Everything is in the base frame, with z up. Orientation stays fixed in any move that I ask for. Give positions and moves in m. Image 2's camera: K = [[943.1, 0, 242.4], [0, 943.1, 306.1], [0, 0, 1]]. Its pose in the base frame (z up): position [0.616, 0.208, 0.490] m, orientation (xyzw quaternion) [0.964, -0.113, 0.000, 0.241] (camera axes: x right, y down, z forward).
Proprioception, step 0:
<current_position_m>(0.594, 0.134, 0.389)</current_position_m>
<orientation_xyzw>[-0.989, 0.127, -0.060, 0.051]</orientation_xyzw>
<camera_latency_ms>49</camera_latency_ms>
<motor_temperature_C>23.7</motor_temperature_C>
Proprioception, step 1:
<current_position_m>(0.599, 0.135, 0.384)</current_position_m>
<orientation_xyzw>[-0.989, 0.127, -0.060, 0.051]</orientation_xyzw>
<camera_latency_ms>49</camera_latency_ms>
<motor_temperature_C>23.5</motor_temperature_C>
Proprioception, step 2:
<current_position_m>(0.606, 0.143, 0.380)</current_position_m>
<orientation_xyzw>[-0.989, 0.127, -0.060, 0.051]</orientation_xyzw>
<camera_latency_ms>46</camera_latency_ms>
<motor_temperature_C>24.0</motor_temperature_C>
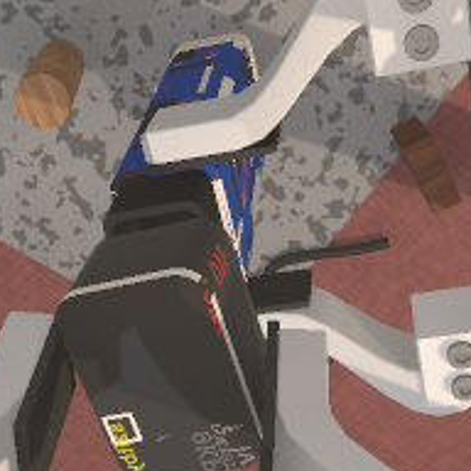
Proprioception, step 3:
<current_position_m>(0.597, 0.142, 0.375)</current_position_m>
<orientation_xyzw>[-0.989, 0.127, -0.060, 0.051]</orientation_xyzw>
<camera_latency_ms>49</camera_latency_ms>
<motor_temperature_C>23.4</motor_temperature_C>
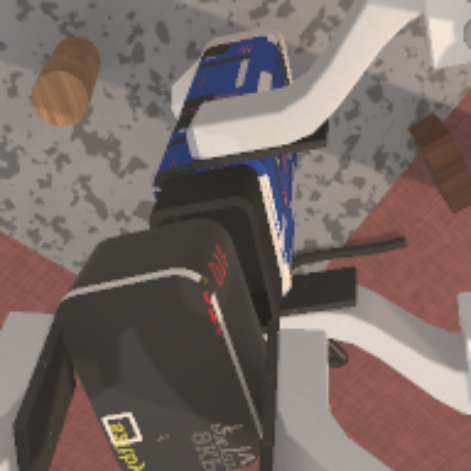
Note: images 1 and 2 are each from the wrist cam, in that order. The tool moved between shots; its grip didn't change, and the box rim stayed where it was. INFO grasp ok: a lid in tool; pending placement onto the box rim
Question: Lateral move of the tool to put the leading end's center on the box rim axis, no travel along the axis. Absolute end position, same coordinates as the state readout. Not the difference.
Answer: (0.597, 0.135, 0.375)
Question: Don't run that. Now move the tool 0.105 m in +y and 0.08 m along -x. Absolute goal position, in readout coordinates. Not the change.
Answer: (0.517, 0.247, 0.375)
